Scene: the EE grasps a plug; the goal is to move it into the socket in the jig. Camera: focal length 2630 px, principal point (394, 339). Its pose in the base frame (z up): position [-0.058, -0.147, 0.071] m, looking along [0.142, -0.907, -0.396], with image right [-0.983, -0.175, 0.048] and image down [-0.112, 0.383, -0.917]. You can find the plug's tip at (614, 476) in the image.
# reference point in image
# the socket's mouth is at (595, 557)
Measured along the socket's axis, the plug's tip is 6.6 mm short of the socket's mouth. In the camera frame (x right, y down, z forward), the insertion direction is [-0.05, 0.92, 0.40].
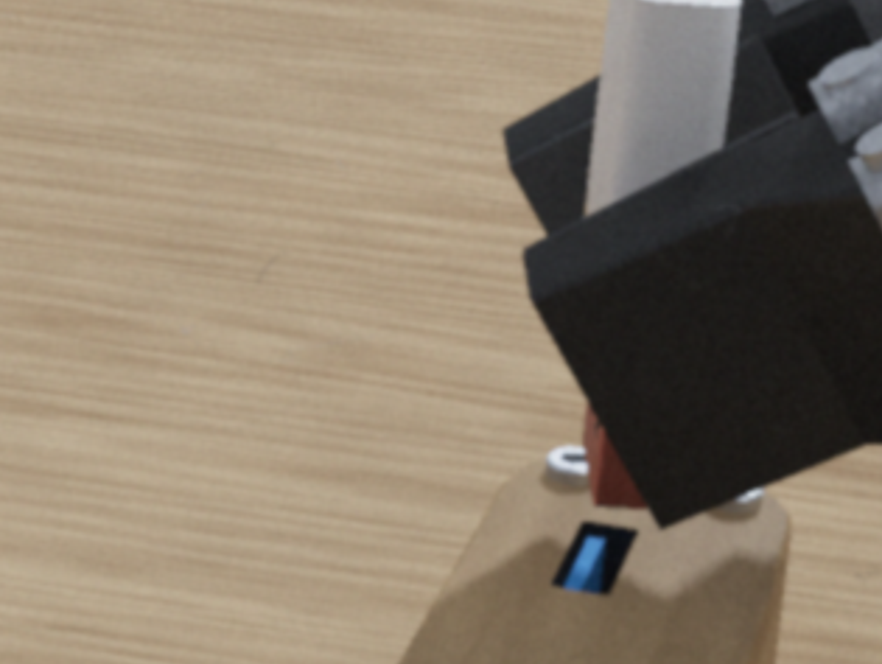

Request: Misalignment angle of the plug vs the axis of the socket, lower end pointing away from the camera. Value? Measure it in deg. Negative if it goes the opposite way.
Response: 0
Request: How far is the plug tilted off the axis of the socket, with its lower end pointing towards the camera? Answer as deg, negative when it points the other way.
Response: 0
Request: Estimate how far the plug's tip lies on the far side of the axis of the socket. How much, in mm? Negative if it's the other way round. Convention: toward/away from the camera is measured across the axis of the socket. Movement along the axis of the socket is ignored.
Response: 1.9
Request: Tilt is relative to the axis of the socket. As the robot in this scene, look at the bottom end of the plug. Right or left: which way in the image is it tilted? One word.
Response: left
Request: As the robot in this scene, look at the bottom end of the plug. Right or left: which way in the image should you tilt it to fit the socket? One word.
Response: right
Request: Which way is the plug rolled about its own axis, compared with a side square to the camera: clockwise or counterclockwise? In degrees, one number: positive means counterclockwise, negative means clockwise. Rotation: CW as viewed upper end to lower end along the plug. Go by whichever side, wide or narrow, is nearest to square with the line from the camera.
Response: 8
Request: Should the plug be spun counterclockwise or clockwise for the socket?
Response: Clockwise
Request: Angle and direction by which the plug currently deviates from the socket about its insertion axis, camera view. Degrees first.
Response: 17° counterclockwise
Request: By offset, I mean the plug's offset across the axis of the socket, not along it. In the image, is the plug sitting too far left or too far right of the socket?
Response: Right
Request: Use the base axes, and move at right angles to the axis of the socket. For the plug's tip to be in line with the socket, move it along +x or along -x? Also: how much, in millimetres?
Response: +x, 0.8 mm
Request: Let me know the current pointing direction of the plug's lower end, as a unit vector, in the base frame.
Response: [0.03, 0.00, -1.00]
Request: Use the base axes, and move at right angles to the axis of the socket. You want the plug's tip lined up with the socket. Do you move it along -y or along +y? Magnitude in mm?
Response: +y, 1.9 mm
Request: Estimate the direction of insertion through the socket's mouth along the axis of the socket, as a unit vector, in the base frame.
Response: [0.00, 0.00, -1.00]
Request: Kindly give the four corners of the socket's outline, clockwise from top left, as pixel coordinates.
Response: (582, 519), (640, 529), (609, 596), (549, 585)
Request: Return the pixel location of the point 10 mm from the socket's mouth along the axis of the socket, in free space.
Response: (605, 448)
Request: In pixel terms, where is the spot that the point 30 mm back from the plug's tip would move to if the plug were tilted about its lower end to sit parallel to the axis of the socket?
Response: (645, 130)
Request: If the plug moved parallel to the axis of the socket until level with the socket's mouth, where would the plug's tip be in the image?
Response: (607, 547)
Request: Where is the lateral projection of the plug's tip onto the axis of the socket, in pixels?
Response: (601, 485)
